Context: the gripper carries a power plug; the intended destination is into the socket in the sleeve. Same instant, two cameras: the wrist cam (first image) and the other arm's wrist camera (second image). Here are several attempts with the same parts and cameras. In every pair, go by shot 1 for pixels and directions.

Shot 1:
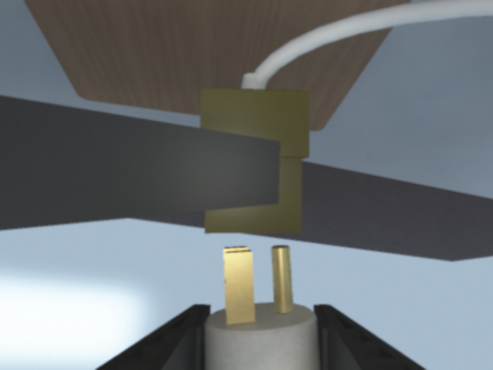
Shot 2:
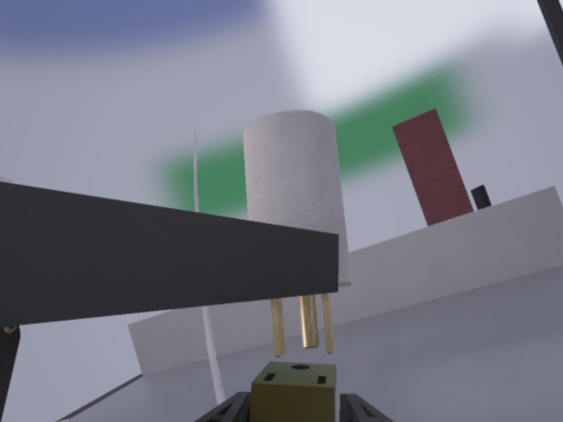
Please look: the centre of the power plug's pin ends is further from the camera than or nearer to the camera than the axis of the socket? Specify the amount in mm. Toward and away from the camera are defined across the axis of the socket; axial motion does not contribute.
2.4 mm further

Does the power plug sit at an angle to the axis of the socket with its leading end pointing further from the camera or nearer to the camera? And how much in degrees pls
6° further

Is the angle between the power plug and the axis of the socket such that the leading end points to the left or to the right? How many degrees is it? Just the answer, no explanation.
3° left
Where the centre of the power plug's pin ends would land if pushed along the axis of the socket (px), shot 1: (257, 225)
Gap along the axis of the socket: 5.3 mm

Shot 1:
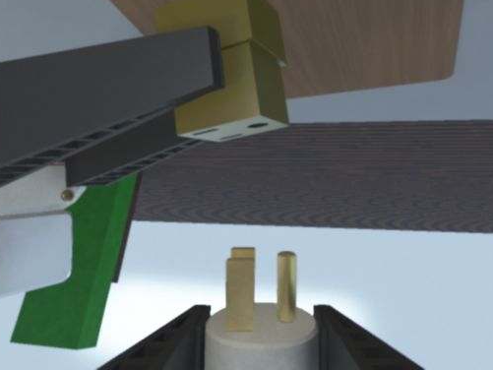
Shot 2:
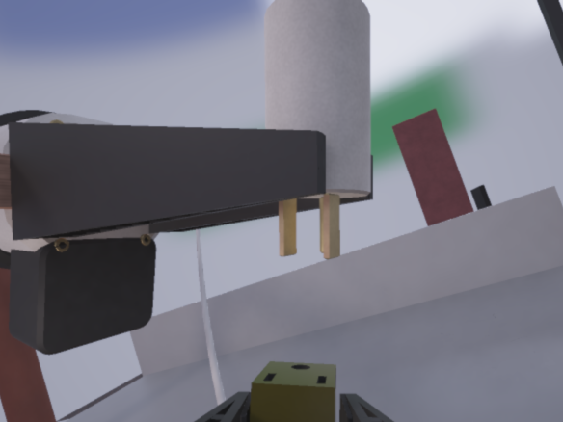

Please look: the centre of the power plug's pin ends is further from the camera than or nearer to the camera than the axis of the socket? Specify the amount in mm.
4.2 mm further

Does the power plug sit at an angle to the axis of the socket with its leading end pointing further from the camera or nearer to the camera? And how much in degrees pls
4° nearer

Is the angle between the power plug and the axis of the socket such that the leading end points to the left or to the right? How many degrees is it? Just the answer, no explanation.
9° right
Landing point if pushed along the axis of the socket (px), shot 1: (245, 132)
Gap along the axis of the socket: 30.3 mm

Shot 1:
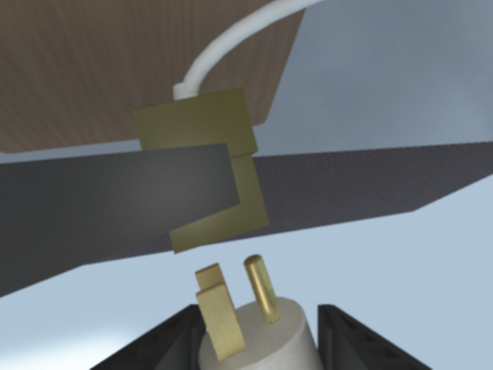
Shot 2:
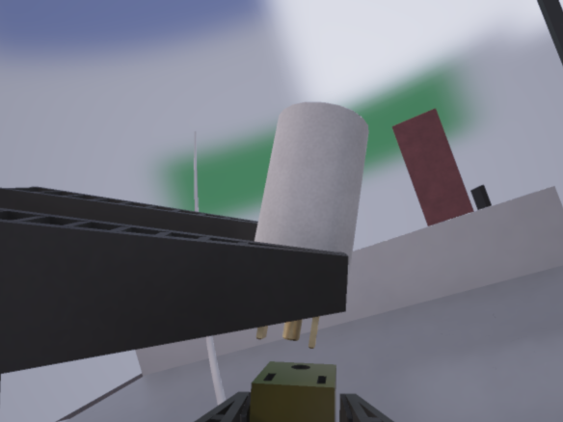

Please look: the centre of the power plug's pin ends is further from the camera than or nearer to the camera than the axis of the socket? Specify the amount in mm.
2.8 mm nearer

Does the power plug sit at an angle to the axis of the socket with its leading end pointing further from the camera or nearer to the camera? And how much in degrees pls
8° nearer

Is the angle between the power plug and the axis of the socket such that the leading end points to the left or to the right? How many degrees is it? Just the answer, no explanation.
5° left
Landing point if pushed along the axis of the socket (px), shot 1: (220, 235)
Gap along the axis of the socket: 7.7 mm

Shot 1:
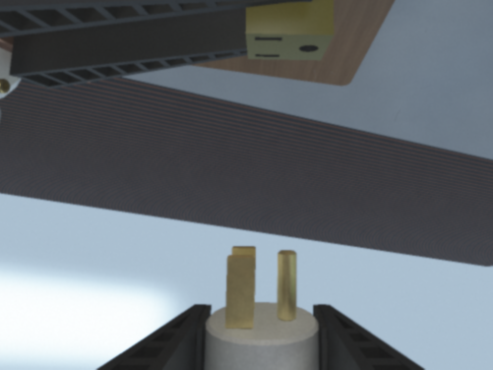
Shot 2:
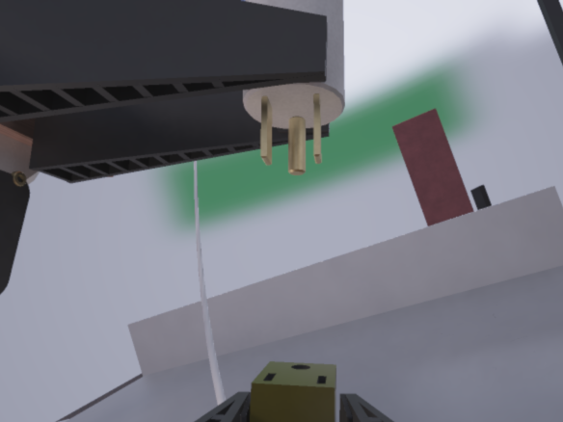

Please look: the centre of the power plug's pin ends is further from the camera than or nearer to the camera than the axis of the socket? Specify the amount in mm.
1.8 mm nearer

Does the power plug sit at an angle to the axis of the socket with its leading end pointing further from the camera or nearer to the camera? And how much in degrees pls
1° further

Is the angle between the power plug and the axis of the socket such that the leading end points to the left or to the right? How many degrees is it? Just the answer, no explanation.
0°
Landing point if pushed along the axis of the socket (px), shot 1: (265, 45)
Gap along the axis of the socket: 52.6 mm
